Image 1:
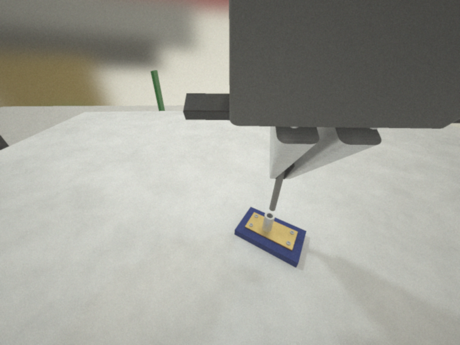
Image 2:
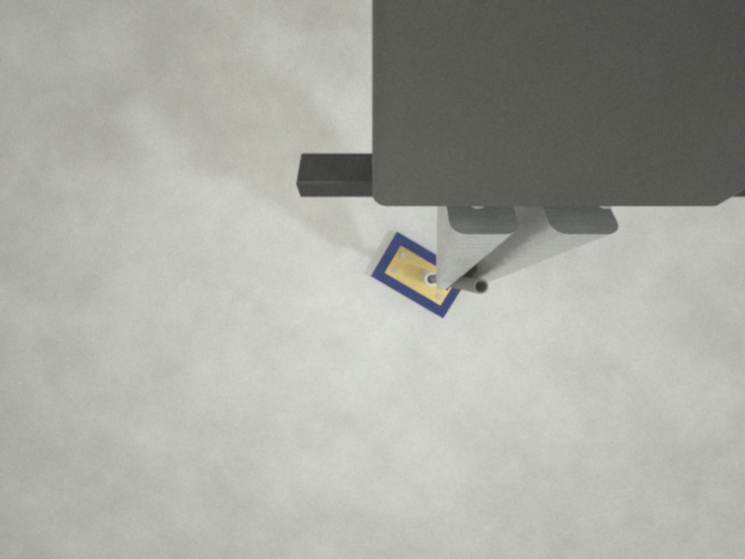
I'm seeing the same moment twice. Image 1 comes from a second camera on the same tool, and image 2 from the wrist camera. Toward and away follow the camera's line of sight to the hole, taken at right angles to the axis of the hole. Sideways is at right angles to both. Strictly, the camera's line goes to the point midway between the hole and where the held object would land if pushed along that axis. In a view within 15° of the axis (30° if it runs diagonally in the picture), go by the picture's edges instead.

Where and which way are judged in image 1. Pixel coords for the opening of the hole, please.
(269, 215)
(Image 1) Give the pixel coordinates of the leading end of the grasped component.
(272, 208)
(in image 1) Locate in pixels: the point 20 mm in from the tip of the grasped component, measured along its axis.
(275, 195)
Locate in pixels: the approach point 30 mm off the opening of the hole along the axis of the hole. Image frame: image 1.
(274, 195)
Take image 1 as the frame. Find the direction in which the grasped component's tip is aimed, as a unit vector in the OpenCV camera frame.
[-0.01, 0.80, 0.60]
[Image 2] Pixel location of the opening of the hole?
(431, 279)
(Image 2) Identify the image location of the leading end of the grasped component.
(434, 278)
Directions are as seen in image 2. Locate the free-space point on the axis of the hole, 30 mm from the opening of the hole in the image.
(441, 283)
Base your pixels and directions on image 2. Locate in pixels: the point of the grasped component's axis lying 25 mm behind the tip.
(444, 280)
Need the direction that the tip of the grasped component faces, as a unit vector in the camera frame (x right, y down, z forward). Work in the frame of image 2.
[0.00, -0.04, 1.00]
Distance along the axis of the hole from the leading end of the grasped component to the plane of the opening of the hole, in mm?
12 mm
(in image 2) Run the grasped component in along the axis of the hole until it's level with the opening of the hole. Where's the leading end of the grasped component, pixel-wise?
(431, 277)
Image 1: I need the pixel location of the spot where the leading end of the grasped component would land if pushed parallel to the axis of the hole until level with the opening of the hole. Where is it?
(270, 216)
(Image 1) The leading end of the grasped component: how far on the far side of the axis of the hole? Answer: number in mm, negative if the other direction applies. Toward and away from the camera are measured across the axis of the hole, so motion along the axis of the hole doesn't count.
-1
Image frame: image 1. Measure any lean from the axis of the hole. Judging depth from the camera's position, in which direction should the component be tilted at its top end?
Away from the camera's position
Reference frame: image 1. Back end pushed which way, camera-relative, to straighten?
Away from the camera.
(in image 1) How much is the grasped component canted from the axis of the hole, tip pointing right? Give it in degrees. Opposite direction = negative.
0
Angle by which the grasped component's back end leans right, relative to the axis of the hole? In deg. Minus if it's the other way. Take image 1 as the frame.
0
